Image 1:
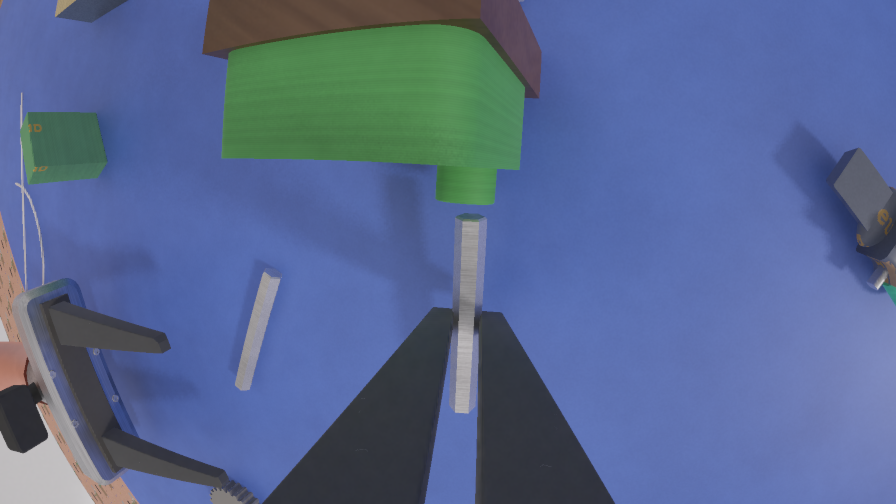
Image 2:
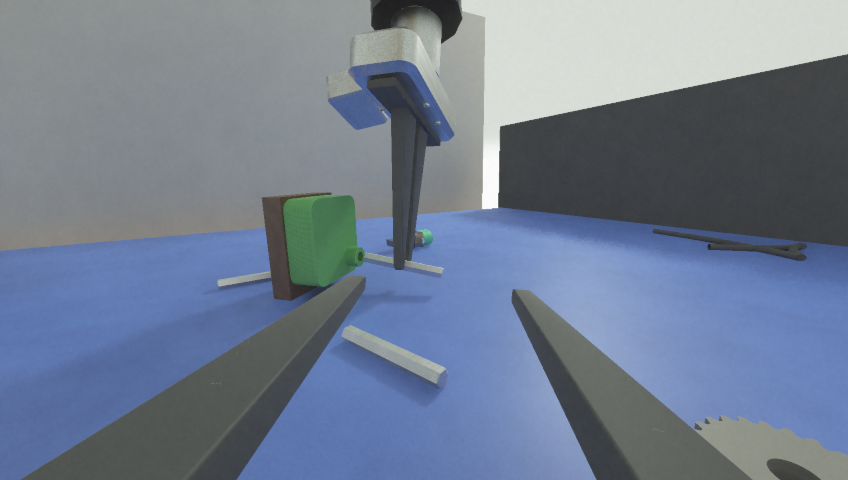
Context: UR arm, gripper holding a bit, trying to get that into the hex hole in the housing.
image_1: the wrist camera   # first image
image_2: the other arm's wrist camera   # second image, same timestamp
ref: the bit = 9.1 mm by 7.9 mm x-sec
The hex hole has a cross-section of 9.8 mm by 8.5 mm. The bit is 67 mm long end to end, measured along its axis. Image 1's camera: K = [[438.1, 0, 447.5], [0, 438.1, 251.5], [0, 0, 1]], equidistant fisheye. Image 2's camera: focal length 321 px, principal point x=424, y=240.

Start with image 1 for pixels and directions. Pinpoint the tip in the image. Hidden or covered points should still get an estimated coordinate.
x=471, y=216
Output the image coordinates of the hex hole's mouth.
x=464, y=201
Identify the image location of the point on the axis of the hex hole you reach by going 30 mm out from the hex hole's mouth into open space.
x=457, y=303
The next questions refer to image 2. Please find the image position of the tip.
x=365, y=257
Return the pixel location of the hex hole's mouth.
x=360, y=256
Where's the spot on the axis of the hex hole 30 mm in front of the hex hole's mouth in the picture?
x=393, y=258
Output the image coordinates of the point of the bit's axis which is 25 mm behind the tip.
x=393, y=262
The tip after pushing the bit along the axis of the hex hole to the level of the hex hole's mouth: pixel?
x=361, y=256
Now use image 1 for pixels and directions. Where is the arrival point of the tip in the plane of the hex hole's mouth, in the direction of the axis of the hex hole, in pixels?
x=472, y=202
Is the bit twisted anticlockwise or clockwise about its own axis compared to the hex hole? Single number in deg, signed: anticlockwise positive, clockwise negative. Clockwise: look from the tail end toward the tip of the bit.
-15
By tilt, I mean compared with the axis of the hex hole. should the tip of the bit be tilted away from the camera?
yes
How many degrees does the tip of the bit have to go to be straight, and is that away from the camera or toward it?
8°, away from the camera
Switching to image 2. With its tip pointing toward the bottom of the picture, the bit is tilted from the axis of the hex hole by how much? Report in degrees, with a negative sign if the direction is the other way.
-8
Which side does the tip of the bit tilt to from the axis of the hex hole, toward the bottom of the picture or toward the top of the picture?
up
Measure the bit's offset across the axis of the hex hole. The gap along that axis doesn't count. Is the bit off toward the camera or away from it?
away
